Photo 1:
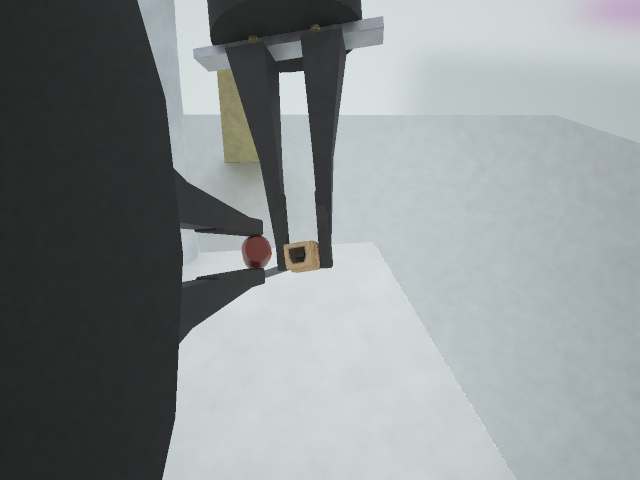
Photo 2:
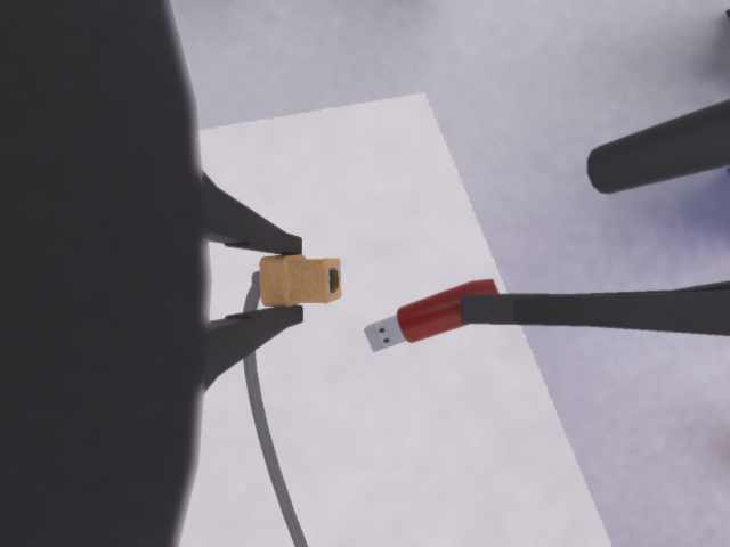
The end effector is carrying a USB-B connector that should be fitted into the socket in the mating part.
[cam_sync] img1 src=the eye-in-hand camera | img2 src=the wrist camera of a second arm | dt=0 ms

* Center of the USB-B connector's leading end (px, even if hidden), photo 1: (255, 258)
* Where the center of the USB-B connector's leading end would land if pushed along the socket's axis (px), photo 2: (335, 335)
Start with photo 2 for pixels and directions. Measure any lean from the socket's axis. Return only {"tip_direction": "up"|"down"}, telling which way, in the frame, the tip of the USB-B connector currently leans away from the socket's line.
{"tip_direction": "down"}
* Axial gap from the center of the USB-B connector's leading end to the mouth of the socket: 12.3 mm
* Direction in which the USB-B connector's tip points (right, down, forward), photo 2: [-0.87, 0.36, 0.33]
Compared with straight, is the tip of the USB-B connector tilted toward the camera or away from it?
The tip is tilted 3.1° away from the camera.
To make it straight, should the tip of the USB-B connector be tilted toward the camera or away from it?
The tip should be tilted 3.1° toward the camera.
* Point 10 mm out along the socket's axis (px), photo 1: (292, 253)
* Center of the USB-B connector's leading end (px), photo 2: (370, 337)
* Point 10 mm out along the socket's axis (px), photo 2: (362, 280)
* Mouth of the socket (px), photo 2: (334, 280)
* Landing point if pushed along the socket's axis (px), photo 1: (263, 259)
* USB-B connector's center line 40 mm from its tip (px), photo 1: (256, 249)
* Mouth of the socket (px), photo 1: (297, 255)
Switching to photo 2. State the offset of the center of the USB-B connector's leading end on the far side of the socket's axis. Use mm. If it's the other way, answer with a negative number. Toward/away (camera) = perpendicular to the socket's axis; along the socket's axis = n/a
2.9
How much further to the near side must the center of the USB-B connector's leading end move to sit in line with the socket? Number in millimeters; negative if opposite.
2.9
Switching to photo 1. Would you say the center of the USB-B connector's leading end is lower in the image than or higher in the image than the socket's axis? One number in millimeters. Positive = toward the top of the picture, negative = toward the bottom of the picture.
-5.5
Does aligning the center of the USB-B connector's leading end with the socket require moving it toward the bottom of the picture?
No
